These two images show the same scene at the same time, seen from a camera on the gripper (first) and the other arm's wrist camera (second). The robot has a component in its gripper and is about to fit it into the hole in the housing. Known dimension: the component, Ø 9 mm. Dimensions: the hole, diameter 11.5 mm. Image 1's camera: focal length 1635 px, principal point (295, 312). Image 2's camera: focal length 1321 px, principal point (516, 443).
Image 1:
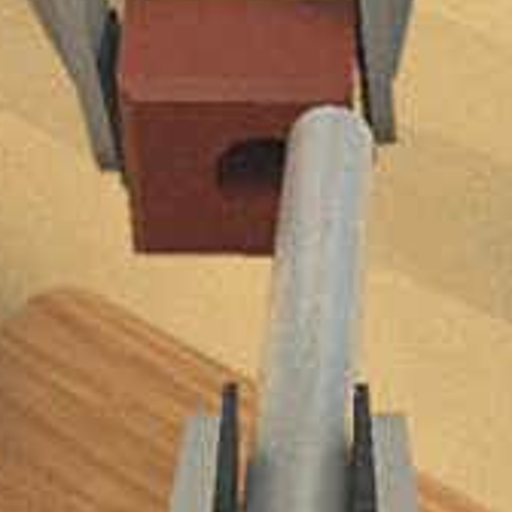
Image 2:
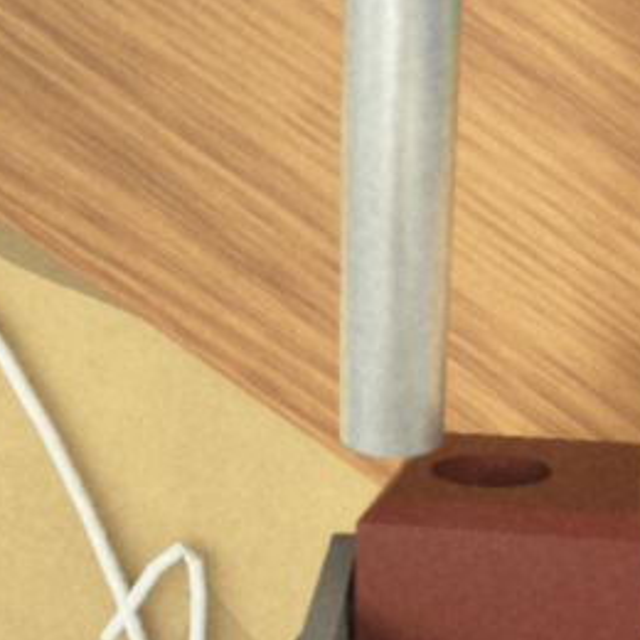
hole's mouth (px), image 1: (264, 175)
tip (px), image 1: (331, 143)
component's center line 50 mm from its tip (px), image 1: (300, 472)
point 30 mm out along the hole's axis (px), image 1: (257, 385)
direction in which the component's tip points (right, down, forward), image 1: [0.07, -0.61, 0.79]
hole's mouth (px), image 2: (490, 469)
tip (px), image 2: (391, 434)
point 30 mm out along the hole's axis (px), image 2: (499, 141)
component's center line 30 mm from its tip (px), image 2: (401, 78)
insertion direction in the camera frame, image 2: [-0.03, 0.97, 0.25]
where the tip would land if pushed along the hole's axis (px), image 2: (391, 495)
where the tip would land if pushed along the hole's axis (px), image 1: (331, 108)
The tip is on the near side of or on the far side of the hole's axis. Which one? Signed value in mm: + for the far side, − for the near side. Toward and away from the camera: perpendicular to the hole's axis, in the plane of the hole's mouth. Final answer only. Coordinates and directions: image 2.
-8.7
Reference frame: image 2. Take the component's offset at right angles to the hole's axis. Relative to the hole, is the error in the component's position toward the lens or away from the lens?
Toward the lens
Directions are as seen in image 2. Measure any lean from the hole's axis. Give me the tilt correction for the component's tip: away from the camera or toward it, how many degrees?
Toward the camera, 11.3°
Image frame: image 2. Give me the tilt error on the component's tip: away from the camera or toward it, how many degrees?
Away from the camera, 11.3°
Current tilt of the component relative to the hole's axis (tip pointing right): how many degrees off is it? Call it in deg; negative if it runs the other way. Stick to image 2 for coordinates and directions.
-1.5
